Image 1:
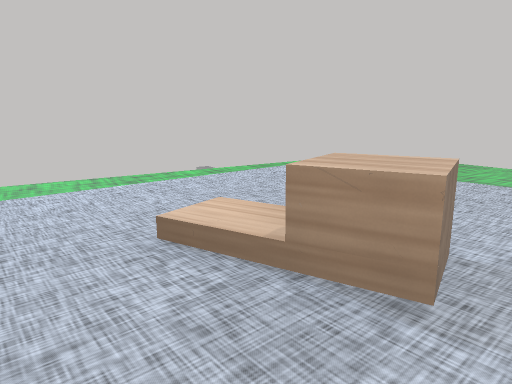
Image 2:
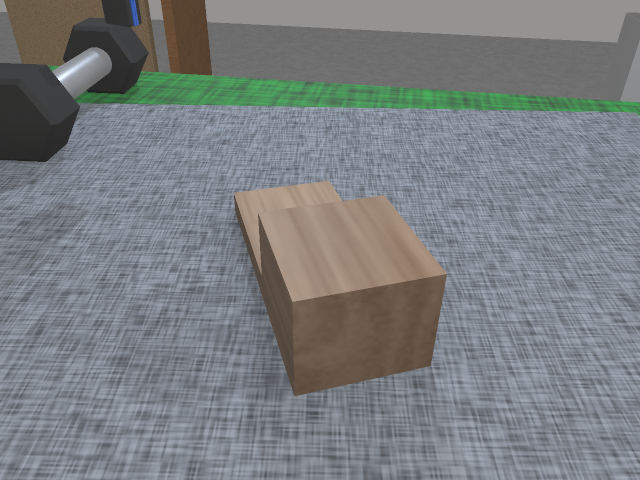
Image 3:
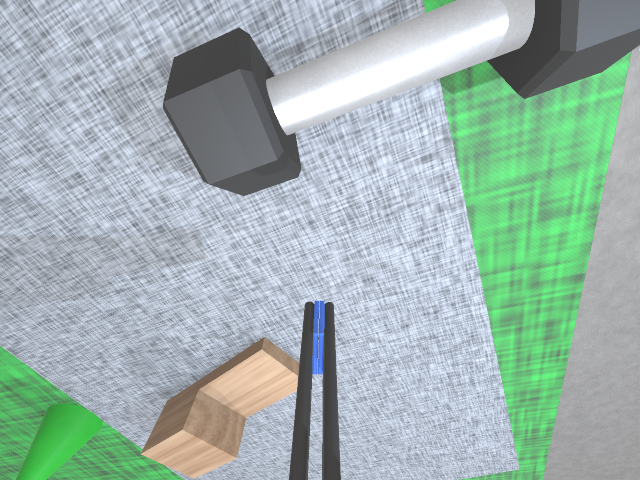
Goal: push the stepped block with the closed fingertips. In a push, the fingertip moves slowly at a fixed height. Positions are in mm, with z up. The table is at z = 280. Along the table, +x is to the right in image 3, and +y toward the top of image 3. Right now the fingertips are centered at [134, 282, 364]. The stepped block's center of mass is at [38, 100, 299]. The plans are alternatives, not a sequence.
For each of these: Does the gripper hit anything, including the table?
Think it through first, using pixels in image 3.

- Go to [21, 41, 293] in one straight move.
Path of the gripper's tip: [318, 320] to [209, 442]
Height above the table: 84 mm to 13 mm
After 195 mm, a finger hits the stepped block at [215, 447].
Answer: Yes.

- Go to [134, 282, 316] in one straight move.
Path of the gripper's tip: [318, 320] to [320, 255]
Height above the table: 84 mm to 36 mm
Nothing is in the way.
Answer: No.

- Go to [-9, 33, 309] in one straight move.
Path of the gripper's tip: [318, 320] to [176, 464]
Height above the table: 84 mm to 29 mm
After 202 mm, a finger hits the stepped block at [196, 436].
Answer: Yes.
